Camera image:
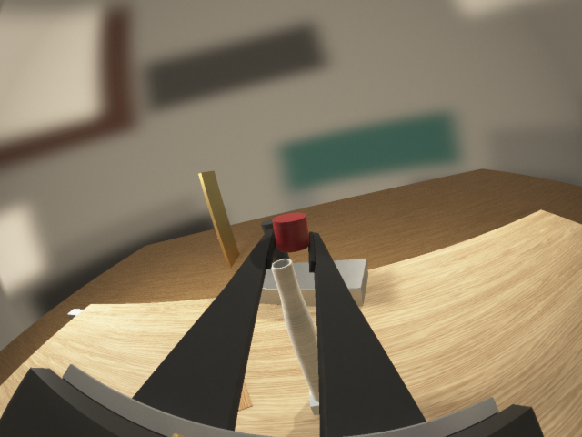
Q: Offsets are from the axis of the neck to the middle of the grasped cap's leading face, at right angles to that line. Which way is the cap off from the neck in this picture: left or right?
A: right
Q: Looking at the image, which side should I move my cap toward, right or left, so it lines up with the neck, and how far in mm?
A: Left, 9 mm
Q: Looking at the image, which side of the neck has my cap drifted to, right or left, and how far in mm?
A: Right, 9 mm
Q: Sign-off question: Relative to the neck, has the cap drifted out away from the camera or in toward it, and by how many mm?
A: In toward the camera, 9 mm
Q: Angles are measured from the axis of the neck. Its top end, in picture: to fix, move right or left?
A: left
